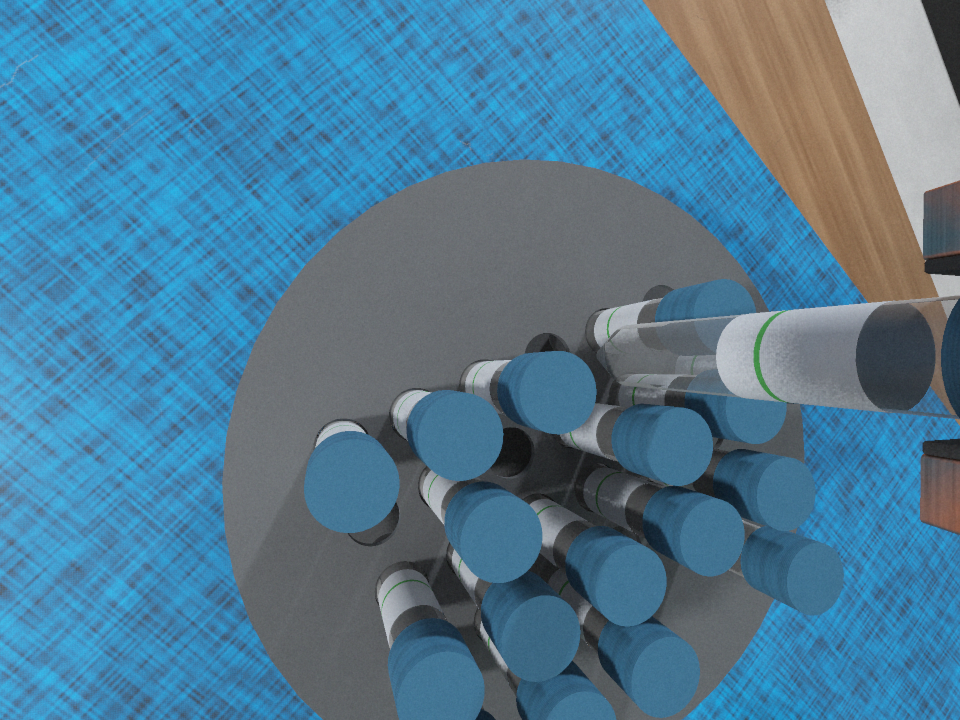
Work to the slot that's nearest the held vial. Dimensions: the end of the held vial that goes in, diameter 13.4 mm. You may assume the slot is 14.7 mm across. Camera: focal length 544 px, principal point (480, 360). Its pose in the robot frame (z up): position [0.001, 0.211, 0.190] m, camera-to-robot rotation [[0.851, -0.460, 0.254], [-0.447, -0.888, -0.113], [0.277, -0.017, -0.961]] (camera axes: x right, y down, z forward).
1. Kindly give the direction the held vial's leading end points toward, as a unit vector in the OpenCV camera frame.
[-0.31, -0.01, 0.95]

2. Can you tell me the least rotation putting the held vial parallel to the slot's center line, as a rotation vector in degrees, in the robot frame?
[-2, -1, 0]

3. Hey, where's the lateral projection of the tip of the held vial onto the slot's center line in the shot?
(599, 355)

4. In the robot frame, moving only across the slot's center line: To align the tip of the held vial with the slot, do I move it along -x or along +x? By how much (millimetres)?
1 mm -x

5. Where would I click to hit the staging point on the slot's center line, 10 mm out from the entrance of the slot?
(562, 357)

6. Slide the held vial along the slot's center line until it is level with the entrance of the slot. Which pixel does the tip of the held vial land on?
(550, 358)

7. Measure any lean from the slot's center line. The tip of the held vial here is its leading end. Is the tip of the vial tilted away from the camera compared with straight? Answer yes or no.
no

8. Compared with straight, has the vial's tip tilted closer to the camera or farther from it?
Closer to the camera.

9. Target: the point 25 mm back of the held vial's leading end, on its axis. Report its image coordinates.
(670, 355)

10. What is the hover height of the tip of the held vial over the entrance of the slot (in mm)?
31

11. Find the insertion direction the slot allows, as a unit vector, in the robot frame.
[0.00, 0.00, -1.00]

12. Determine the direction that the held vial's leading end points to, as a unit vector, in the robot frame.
[-0.02, 0.04, -1.00]

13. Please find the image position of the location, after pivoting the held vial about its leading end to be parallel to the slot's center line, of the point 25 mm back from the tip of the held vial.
(666, 352)

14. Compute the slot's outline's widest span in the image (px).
50

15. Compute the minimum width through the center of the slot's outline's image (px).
46

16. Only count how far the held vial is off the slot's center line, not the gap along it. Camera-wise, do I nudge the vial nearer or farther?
nearer

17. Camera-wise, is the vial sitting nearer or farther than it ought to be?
farther

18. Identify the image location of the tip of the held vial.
(602, 355)

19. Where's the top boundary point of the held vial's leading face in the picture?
(602, 348)

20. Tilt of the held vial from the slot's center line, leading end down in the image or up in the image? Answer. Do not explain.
Up

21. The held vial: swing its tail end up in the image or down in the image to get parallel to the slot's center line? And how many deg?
2° up
